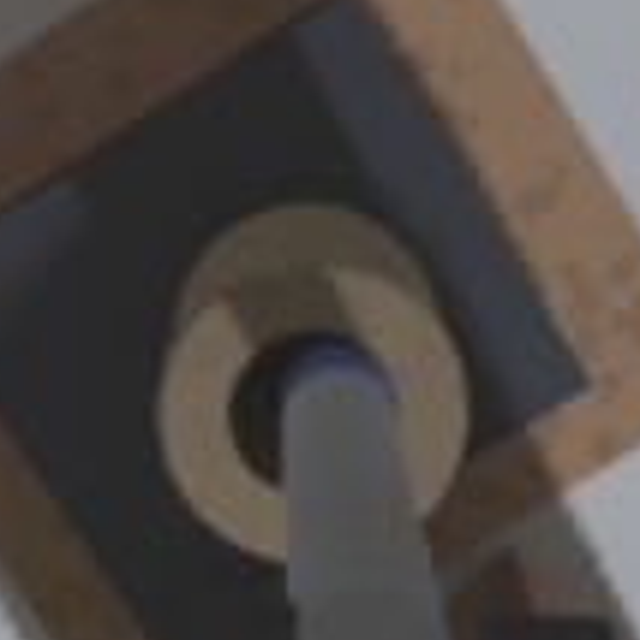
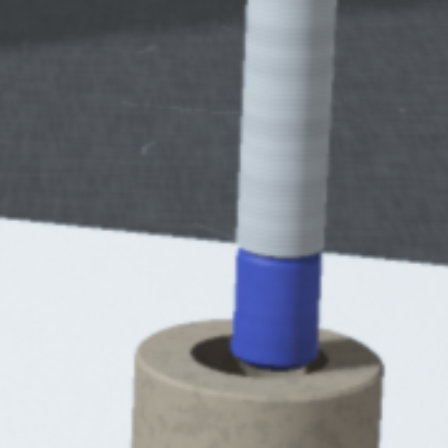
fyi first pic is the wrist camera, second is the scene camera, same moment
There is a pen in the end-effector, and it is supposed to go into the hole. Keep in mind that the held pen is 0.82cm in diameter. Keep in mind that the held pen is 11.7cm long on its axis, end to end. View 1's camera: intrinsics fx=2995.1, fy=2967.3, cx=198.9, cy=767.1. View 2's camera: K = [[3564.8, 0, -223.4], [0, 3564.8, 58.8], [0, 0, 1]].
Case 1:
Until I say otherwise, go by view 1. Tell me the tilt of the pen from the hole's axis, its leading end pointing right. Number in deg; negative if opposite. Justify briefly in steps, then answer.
Leading end at [336, 396]
50 mm back along its center line: [352, 527]
If it were straight, that would be at [352, 525]
The difference has a component of 0.5 px right
At about 16.31 px/mm, that's 0.5 / 16.31 = 0.0 mm
Its rear end leans asin(0.0 / 50) = 0° that way
So: 0
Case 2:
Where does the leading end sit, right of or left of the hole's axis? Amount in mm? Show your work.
Leading end at [336, 396], hole at [312, 414]
Gap along the axis ≈ 0.2 mm
Pushed straight in, it lands at [336, 396]
Its miss has a component of 23.5 px right
Scale that way ≈ 12.91 px/mm
Offset = 23.5 / 12.91 = 1.8 mm
So: 1.8 mm right
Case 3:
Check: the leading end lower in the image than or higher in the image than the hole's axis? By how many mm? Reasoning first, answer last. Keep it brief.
Leading end at [336, 396], hole at [312, 414]
Gap along the axis ≈ 0.2 mm
Pushed straight in, it lands at [336, 396]
Its miss has a component of 18.0 px up in the image
Scale that way ≈ 12.71 px/mm
Offset = 18.0 / 12.71 = 1.4 mm
So: 1.4 mm higher
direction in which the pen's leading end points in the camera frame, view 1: [0.02, -0.28, 0.96]
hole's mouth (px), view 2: [259, 355]
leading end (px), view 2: [274, 361]
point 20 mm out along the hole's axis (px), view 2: [269, 155]
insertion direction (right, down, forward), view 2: [-0.01, 0.97, 0.24]
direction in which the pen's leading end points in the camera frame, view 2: [-0.01, 0.97, 0.24]
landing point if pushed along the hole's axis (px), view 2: [274, 362]
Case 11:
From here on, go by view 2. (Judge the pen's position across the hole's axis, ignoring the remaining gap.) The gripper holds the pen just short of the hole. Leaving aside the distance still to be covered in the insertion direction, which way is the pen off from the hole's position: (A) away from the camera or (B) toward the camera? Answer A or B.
B
